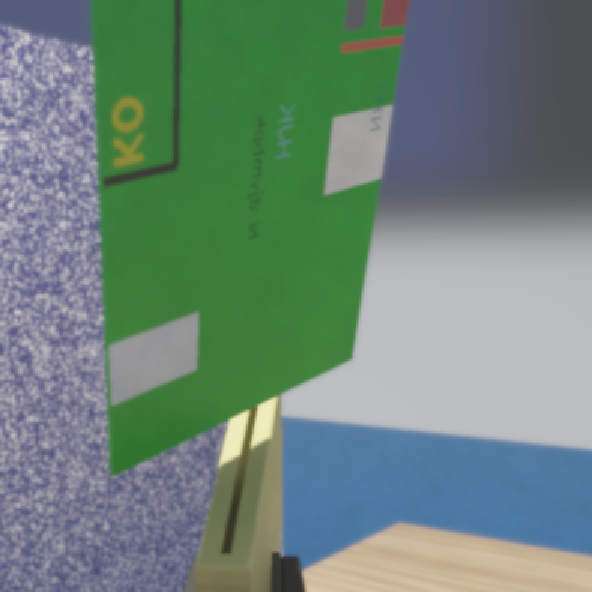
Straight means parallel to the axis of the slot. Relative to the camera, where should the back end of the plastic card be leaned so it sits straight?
Away from the camera

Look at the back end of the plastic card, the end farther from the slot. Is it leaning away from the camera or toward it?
Toward it

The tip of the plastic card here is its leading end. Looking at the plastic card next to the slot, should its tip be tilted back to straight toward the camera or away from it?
Its tip should be tilted back toward the camera.

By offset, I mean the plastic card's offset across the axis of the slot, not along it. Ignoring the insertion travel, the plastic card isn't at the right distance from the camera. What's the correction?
Bring it closer to the camera.

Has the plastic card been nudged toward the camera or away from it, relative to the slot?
Away from it

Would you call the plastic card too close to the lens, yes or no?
No

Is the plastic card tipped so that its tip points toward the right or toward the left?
Its tip points toward the left.

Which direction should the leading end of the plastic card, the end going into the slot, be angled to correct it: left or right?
right

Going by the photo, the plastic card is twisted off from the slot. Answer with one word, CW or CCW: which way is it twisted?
CW
